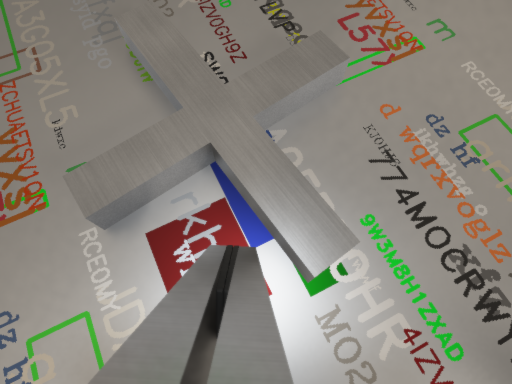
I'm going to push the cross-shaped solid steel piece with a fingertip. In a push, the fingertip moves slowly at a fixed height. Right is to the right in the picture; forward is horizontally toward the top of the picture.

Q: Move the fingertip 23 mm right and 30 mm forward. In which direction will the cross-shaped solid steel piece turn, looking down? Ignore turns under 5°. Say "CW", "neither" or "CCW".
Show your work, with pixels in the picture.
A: The push goes from (233, 266) to (292, 188).
In the picture, it goes mostly up.
The center of mass is at (219, 123).
The push's line passes right of the center of mass.
Pushing up, right of the center of mass, turns it counterclockwise.
Answer: CCW
